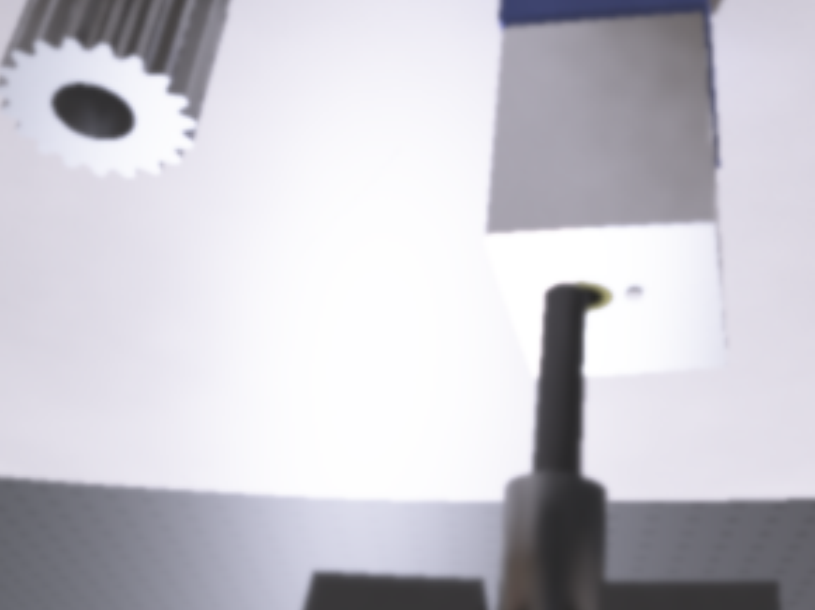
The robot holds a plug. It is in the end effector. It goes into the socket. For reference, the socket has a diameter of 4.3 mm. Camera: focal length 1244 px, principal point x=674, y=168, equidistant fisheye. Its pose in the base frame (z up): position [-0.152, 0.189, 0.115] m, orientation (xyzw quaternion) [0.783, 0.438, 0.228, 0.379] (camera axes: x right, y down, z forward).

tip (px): x=565, y=288
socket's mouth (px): x=582, y=296
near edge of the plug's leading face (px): x=565, y=279
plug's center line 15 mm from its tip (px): x=557, y=454
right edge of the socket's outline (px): x=604, y=297
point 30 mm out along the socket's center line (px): x=578, y=591
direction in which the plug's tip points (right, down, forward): [0.00, -0.81, 0.58]
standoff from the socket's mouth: 9 mm
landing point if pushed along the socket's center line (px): x=568, y=204
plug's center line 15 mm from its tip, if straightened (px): x=561, y=452

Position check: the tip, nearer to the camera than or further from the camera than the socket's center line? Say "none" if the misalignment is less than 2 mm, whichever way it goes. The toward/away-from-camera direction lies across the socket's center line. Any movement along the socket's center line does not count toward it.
nearer

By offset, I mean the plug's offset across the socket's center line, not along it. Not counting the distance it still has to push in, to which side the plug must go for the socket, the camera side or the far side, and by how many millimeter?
To the far side, 15 mm.

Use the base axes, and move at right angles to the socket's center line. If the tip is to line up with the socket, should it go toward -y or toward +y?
-y

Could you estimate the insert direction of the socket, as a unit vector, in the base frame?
[0.00, 0.00, -1.00]

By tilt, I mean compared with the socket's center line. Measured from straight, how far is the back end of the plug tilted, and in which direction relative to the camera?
1.9°, away from the camera

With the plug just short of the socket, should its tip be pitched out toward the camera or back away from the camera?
Back away from the camera

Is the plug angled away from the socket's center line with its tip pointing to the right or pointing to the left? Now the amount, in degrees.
1.3° right

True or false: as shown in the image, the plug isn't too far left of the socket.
False

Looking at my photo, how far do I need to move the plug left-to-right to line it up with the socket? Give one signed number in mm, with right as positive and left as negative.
+2 mm

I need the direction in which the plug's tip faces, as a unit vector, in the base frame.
[-0.01, 0.04, -1.00]
